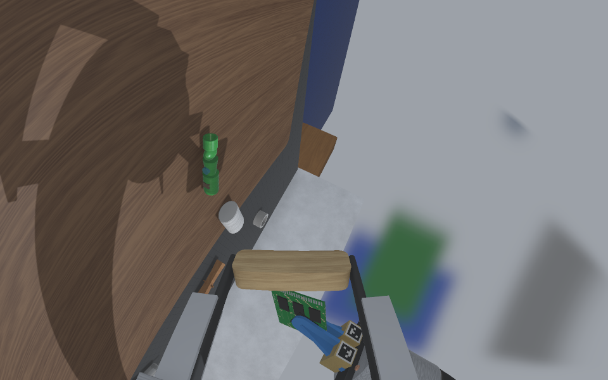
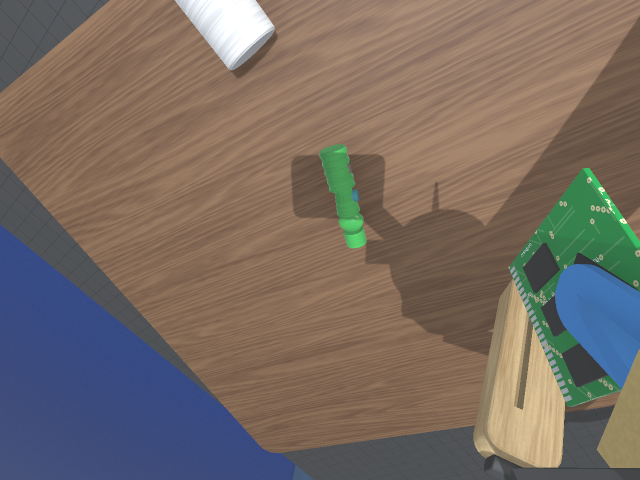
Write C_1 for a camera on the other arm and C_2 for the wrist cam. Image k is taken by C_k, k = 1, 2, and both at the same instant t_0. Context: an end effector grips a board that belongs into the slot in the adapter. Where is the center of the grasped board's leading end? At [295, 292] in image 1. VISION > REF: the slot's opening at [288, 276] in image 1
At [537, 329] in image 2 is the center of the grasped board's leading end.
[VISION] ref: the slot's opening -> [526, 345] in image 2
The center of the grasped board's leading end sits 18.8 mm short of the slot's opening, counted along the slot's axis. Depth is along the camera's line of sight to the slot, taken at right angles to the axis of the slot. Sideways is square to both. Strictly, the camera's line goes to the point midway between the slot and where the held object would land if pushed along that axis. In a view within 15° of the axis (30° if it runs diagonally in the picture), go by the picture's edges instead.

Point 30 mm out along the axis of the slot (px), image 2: [567, 305]
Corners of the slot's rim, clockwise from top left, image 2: [529, 292], [536, 295], [522, 409], [513, 406]
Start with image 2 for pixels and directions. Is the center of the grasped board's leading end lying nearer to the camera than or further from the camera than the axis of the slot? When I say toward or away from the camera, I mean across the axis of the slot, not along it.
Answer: Nearer
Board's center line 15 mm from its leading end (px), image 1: [297, 305]
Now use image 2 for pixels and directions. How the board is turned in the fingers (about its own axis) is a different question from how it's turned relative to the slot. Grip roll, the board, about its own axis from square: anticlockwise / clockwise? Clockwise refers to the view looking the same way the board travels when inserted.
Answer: Anticlockwise
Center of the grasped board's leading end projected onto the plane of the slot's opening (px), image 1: [295, 273]
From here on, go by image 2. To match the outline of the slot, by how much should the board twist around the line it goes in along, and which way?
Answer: Clockwise, 30°.
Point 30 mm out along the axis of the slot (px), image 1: [289, 306]
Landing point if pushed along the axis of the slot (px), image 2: [514, 352]
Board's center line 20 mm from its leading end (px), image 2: [568, 304]
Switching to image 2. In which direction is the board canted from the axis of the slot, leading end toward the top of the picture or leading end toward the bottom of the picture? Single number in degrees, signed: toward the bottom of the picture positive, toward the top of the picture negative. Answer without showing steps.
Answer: -3
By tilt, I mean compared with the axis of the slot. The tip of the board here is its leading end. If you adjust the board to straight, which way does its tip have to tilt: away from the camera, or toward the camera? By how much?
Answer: Toward the camera, 4 degrees
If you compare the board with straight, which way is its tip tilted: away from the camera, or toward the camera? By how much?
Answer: Away from the camera, 4 degrees
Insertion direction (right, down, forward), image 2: [0.04, 0.63, 0.78]
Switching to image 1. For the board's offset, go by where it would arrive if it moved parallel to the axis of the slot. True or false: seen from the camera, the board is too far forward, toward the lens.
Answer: False
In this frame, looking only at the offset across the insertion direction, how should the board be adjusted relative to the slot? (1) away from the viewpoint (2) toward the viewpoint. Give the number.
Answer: 2
